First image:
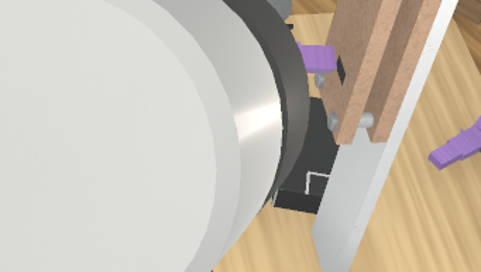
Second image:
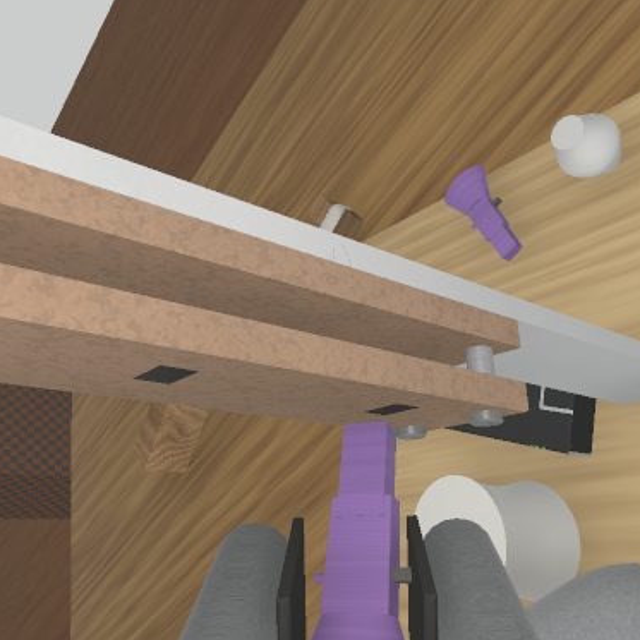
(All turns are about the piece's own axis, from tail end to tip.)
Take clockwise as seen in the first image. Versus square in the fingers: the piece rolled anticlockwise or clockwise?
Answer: anticlockwise
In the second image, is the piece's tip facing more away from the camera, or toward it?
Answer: away
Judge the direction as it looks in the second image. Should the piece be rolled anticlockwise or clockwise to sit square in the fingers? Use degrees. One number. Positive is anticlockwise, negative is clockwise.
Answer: -23
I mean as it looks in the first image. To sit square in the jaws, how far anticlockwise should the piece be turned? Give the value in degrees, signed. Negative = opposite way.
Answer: -23
